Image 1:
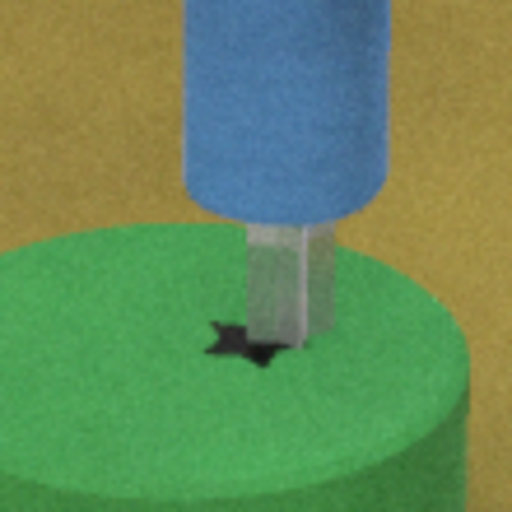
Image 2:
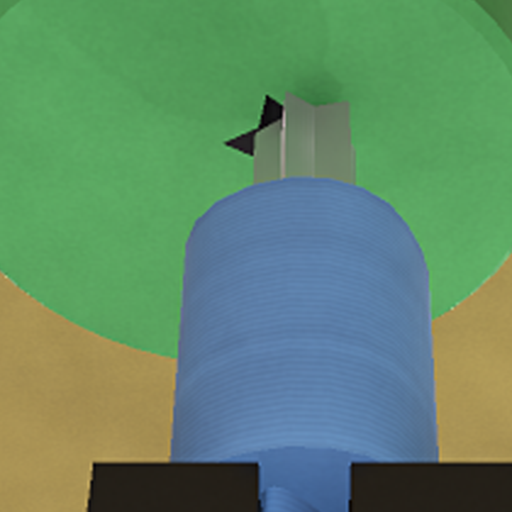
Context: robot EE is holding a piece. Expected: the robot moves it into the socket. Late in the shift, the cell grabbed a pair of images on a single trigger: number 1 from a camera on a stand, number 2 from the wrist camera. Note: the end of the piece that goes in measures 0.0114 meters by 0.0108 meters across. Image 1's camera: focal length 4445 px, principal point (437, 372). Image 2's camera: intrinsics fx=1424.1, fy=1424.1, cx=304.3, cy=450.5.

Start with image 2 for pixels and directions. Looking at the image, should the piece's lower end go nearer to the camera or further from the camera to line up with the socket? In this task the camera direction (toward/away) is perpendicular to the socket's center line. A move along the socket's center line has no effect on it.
Further
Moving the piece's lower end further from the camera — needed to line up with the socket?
Yes
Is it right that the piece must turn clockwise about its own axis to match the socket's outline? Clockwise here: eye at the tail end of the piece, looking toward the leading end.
Yes
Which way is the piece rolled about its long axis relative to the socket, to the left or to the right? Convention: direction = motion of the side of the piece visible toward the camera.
Left
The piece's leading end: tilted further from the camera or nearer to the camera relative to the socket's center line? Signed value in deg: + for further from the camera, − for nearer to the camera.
0
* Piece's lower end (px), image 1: (285, 330)
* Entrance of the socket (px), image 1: (253, 341)
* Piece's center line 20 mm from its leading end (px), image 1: (286, 182)
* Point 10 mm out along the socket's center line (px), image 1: (253, 267)
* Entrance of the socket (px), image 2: (288, 143)
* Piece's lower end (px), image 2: (308, 127)
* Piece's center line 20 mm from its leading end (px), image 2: (307, 265)
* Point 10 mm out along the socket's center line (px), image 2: (287, 208)
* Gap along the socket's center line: 1.1 mm
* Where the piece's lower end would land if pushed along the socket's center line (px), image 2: (309, 120)
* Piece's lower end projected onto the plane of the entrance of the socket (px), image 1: (285, 337)
